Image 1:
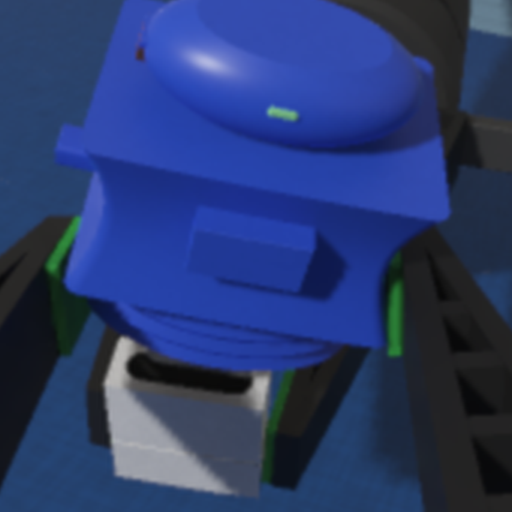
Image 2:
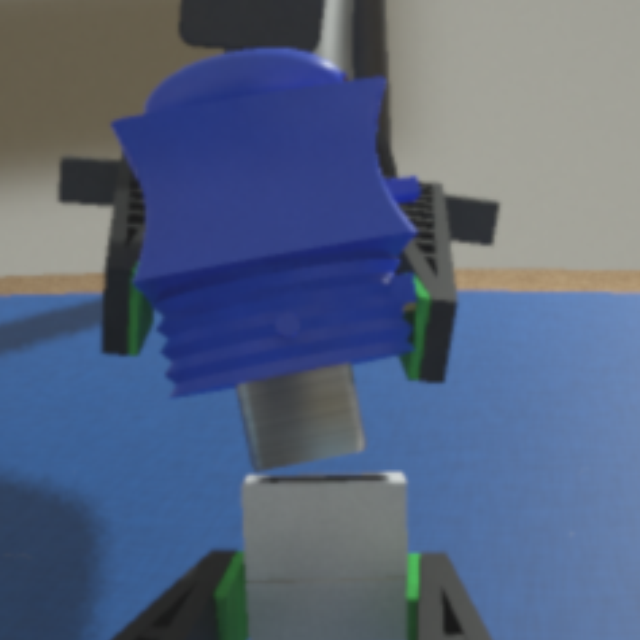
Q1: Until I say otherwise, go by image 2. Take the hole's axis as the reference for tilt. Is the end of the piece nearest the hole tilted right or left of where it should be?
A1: right
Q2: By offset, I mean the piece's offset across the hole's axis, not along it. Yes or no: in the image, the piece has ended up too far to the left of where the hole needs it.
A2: Yes
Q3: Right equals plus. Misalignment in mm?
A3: -2 mm
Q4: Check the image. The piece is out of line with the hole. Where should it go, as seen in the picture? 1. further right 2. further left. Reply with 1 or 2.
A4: 1
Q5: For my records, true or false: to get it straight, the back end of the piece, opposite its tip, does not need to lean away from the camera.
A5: True
